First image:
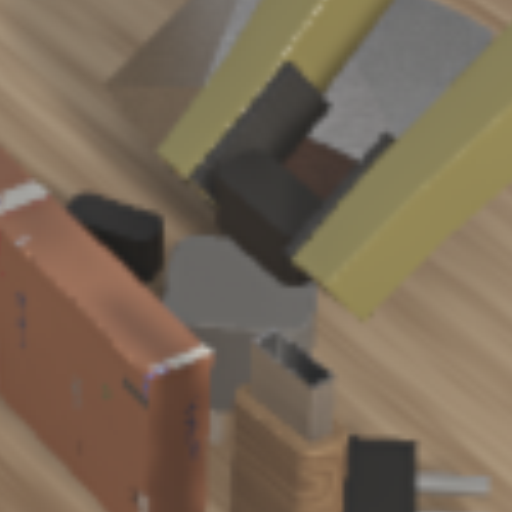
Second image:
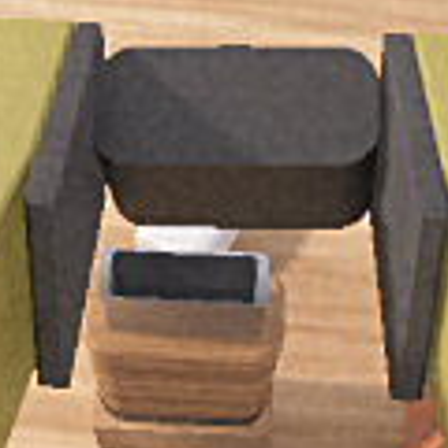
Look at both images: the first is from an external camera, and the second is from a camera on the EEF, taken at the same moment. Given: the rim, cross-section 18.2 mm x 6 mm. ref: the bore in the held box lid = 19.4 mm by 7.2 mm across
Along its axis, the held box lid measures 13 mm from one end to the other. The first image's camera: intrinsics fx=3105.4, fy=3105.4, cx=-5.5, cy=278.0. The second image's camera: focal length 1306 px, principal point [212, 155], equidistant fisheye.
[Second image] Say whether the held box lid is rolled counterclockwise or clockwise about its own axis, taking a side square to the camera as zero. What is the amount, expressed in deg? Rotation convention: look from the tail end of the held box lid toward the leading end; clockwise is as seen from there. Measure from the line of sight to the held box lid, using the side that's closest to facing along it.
clockwise, 8 deg
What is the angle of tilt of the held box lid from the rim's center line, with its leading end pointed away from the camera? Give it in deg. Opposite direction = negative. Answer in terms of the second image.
-4
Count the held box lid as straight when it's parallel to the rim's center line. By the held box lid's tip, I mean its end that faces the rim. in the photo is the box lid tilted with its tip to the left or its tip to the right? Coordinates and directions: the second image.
right
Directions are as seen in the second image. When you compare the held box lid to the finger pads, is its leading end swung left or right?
right
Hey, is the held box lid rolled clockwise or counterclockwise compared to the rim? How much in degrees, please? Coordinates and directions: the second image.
0 deg
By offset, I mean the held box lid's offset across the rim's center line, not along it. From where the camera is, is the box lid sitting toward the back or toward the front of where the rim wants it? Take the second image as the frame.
back
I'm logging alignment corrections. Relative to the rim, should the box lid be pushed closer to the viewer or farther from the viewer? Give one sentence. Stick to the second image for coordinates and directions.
It should be pushed closer to the viewer.
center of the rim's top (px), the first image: [293, 358]
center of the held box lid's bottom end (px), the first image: [272, 244]
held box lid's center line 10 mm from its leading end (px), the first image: [274, 205]
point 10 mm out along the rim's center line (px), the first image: [296, 317]
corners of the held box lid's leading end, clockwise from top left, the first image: [208, 221], [254, 195], [337, 267], [290, 294]
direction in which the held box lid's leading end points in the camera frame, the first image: [0.02, 0.70, 0.72]
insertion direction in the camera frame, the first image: [0.02, 0.78, 0.63]
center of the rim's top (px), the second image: [184, 276]
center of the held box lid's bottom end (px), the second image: [243, 173]
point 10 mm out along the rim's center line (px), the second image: [184, 247]
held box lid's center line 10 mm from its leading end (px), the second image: [237, 121]
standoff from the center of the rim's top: 25.1 mm
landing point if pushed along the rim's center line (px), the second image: [232, 259]
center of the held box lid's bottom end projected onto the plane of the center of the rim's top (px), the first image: [266, 349]
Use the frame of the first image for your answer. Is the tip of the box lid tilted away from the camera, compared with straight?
Yes
